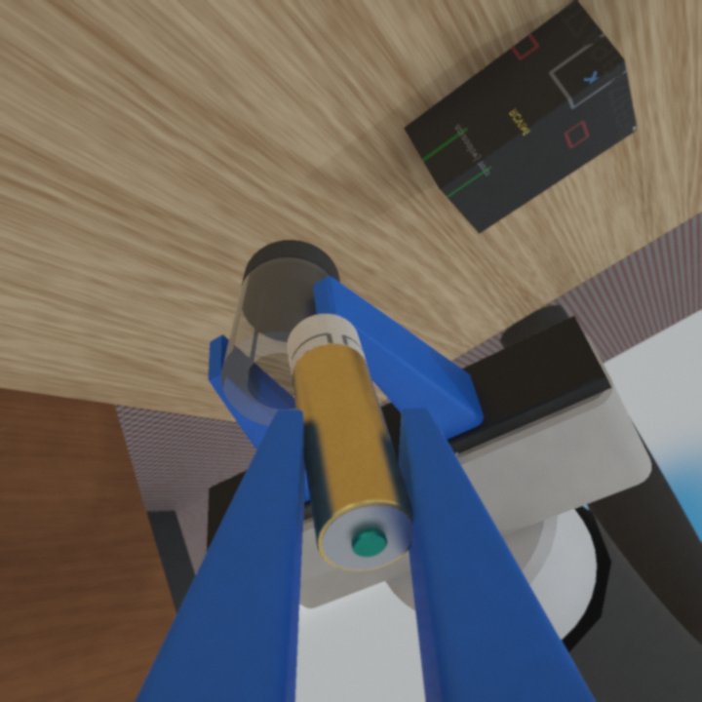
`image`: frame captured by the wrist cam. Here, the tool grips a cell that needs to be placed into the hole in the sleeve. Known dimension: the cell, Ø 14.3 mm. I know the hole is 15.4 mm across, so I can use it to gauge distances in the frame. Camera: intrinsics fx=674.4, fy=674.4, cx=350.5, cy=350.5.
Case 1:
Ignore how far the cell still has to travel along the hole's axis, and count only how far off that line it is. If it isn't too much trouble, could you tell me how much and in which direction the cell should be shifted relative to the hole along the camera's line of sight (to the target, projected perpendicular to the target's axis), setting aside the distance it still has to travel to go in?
14.1 mm away from the camera
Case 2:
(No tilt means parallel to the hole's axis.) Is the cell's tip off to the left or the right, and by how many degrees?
The left, 8°
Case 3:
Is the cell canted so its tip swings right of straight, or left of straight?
Left
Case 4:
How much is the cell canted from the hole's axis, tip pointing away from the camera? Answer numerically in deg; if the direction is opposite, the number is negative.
2
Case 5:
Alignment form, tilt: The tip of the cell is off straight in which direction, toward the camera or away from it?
The tip is off straight by 2° away from the camera.
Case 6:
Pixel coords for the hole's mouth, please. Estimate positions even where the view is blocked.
(282, 382)
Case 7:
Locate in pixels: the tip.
(322, 343)
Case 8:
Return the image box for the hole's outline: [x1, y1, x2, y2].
[246, 353, 317, 409]
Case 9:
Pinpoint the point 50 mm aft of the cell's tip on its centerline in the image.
(368, 539)
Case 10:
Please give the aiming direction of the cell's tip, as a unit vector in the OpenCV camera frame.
[-0.16, -0.55, 0.82]
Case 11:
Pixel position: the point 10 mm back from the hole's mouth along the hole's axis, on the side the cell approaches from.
(279, 411)
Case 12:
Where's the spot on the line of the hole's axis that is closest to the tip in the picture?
(280, 396)
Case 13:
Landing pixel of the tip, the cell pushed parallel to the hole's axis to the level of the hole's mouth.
(323, 329)
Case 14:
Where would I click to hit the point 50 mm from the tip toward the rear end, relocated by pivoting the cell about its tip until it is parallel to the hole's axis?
(318, 546)
